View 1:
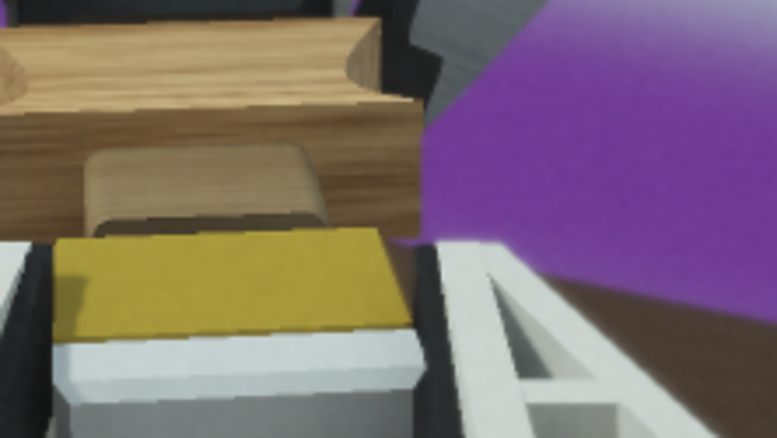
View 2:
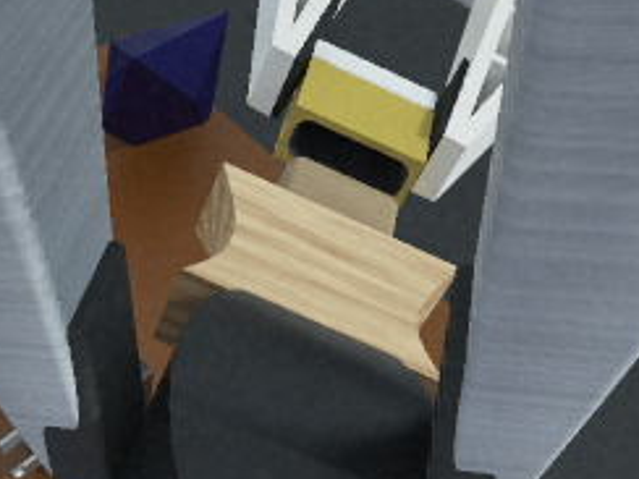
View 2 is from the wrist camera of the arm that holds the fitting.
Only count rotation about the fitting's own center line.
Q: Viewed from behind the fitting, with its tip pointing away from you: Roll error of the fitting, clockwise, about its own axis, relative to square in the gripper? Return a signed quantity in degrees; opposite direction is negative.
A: 23
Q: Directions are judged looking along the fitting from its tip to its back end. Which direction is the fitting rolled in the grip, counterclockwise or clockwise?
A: counterclockwise
